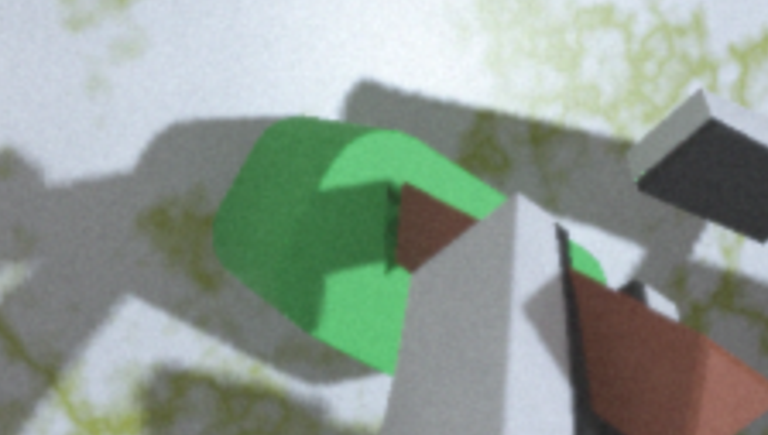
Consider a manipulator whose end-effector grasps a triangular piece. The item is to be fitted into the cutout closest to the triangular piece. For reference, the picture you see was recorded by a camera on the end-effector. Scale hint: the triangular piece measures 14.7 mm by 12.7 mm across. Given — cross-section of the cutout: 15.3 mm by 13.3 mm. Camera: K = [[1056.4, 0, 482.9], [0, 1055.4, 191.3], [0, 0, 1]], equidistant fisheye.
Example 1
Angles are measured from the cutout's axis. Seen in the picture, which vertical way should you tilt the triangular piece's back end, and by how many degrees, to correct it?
Up, 4°

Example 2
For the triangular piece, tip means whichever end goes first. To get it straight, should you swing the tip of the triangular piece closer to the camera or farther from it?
closer

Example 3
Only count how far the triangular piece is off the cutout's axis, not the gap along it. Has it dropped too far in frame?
No

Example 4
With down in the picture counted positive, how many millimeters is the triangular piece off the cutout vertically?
-2.1 mm

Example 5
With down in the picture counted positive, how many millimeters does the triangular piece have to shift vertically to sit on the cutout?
2.1 mm
